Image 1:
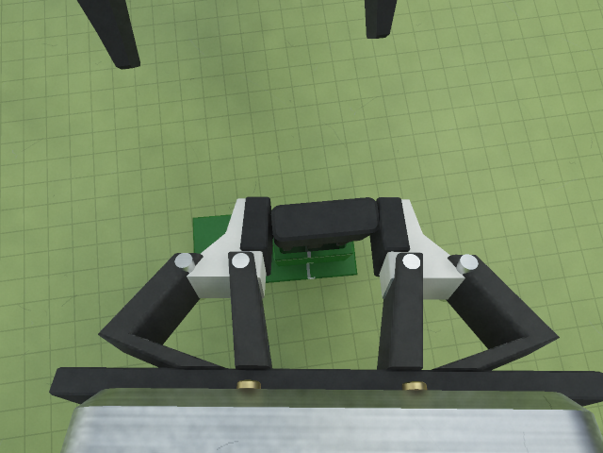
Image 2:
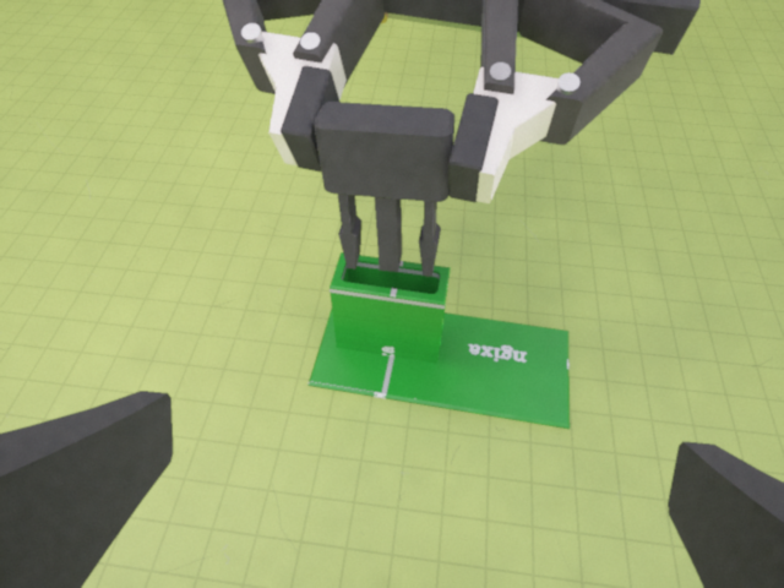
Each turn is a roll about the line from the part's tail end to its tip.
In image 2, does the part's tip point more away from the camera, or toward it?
away
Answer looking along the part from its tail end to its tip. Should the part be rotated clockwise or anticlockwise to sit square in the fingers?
clockwise
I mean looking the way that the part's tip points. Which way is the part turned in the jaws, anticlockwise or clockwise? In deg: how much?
anticlockwise, 6°
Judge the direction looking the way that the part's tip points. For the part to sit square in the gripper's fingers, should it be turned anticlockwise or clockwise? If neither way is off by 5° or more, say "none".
clockwise
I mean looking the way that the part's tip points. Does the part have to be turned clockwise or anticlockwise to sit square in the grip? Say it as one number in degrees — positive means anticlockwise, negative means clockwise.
-6
